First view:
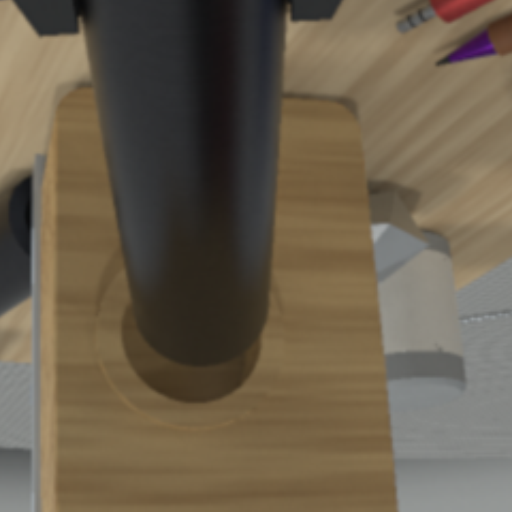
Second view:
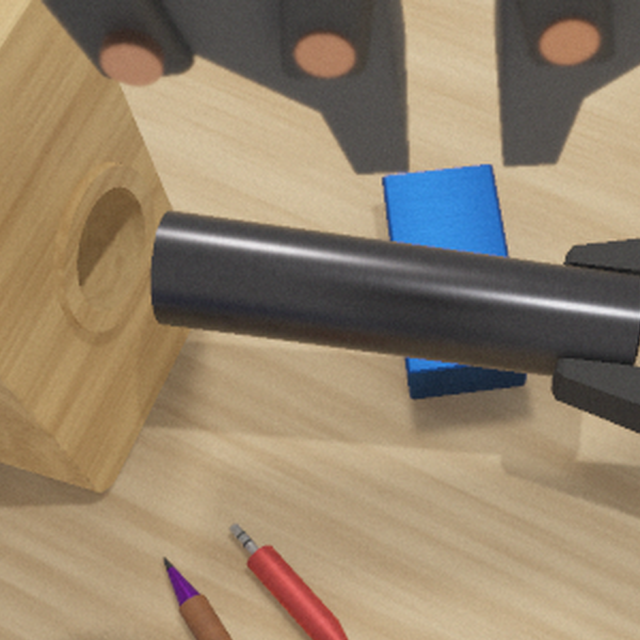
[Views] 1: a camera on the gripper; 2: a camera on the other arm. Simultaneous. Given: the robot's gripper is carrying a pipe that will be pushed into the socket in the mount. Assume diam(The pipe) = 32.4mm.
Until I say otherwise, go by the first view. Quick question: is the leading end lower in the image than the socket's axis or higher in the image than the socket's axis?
higher

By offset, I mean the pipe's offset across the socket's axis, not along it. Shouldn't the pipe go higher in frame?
No

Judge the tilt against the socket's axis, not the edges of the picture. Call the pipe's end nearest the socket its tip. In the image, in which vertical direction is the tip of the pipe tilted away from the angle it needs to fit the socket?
Down

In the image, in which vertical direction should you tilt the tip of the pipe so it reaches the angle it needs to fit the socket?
Up

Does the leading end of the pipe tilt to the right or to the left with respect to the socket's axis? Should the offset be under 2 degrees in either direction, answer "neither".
right
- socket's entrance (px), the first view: (192, 334)
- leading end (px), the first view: (201, 303)
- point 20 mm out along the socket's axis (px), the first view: (208, 309)
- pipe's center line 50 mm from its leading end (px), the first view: (195, 200)
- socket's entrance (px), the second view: (112, 250)
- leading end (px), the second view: (166, 267)
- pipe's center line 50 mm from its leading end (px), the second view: (340, 291)
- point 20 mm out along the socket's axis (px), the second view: (176, 267)
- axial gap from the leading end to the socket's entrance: 16 mm
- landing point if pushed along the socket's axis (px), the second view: (117, 254)
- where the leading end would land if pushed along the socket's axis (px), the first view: (188, 322)
